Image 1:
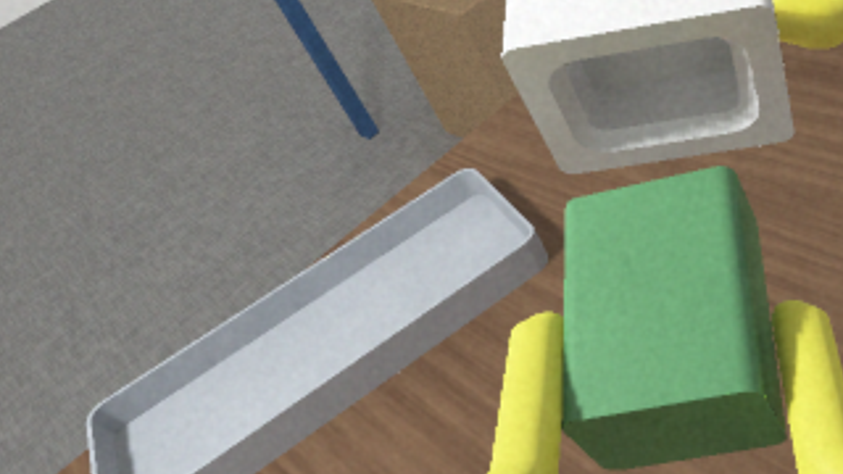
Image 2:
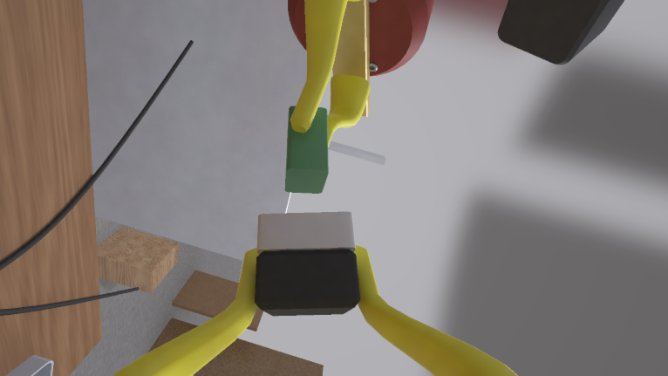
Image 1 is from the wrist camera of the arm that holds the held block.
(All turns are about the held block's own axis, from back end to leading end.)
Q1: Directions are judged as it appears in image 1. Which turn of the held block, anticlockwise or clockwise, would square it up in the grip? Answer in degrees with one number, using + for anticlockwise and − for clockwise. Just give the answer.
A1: -16

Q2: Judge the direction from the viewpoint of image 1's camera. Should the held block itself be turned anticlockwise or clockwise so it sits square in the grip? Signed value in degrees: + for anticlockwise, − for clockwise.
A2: -16
